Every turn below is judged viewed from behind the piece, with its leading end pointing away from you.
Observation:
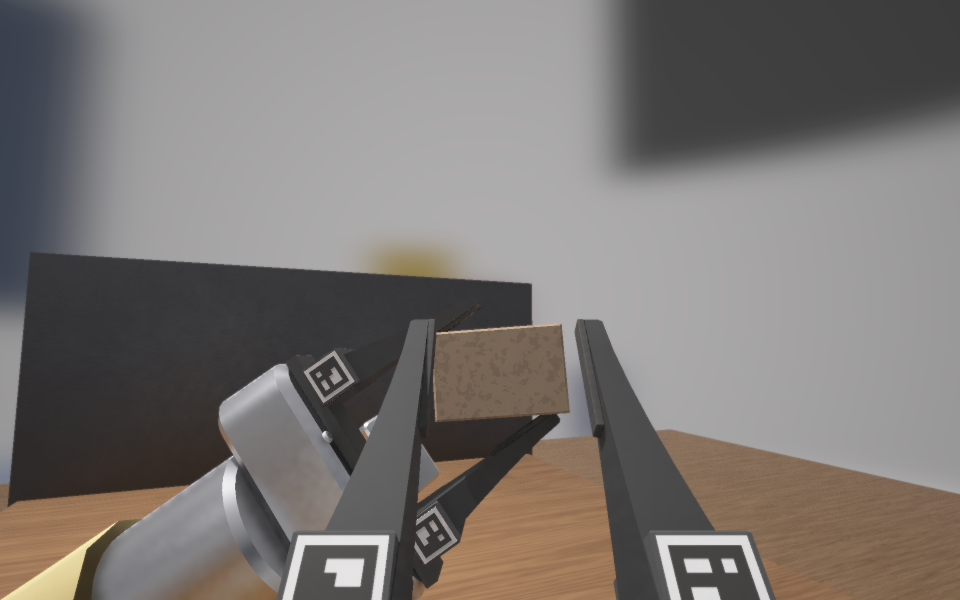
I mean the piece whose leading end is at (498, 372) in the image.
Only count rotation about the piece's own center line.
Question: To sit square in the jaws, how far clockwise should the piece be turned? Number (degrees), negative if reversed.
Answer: 31
